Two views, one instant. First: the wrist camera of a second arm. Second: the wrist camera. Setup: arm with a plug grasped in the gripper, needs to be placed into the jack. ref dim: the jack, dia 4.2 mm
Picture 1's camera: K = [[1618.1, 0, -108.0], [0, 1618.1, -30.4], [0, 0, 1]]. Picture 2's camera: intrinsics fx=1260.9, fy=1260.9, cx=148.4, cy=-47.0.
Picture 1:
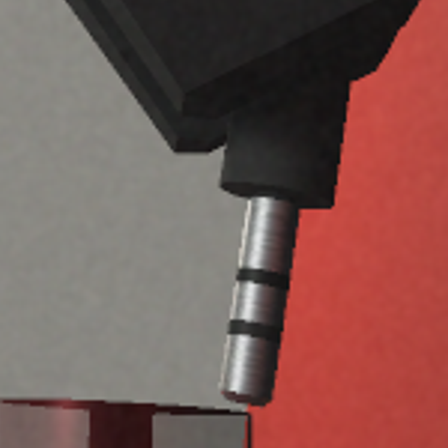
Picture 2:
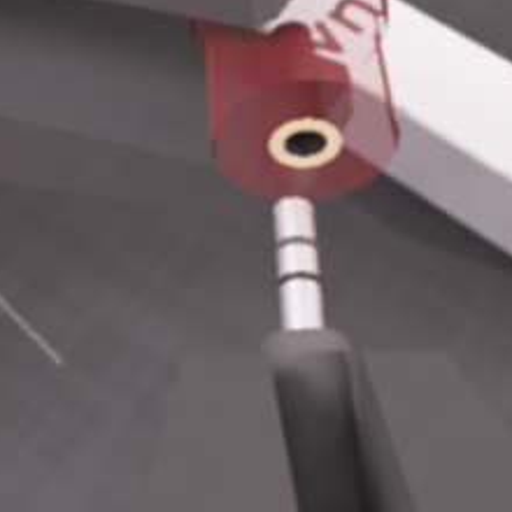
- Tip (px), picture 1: [244, 403]
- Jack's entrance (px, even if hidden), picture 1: [121, 407]
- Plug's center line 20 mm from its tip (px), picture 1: [288, 111]
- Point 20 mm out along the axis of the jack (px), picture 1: [125, 115]
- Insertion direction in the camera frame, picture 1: [-0.06, 0.96, -0.29]
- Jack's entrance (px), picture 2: [305, 143]
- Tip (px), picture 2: [292, 203]
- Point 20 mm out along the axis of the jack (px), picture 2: [330, 337]
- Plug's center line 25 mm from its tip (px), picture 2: [315, 472]
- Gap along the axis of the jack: 0.7 mm
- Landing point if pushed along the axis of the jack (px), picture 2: [291, 197]
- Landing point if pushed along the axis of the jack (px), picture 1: [244, 413]
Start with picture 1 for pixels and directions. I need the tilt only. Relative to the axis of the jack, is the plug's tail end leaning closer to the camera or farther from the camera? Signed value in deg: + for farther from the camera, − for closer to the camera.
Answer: 0
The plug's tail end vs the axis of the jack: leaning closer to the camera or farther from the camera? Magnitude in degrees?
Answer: 0 degrees
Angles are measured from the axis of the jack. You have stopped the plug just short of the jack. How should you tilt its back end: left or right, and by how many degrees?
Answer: Left, 9°
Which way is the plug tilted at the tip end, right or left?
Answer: Left
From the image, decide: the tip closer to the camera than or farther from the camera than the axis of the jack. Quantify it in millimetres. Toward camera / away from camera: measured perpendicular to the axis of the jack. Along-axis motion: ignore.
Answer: Closer, 0.5 mm
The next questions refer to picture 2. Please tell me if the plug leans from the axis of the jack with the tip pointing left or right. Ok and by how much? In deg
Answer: Right, 2 degrees
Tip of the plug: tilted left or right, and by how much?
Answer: Right by 2°
